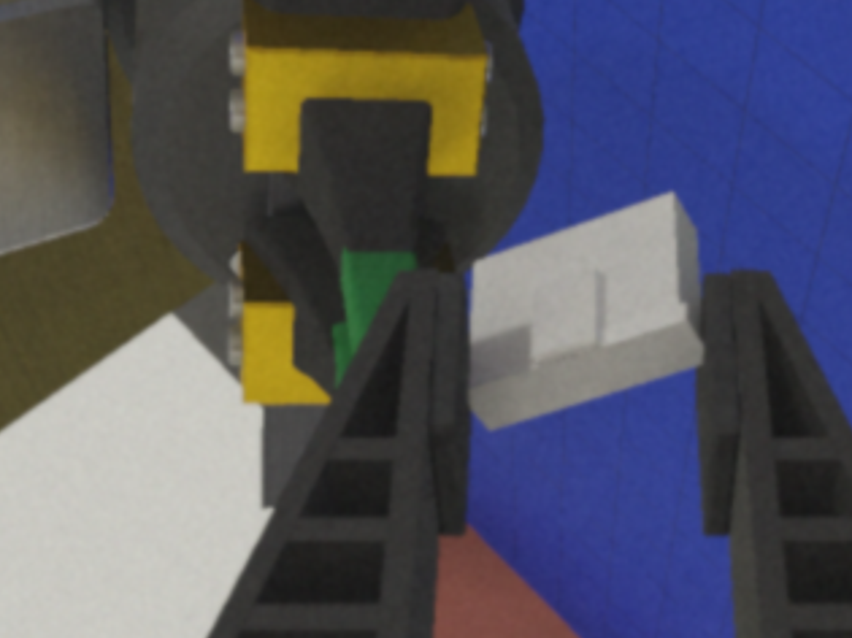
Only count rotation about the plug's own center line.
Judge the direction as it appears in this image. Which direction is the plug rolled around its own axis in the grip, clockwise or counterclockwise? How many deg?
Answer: counterclockwise, 26°

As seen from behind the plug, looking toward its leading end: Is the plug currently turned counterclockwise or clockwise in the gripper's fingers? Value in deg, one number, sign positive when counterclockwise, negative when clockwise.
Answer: 26

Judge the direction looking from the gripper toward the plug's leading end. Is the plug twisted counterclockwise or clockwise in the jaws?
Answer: counterclockwise
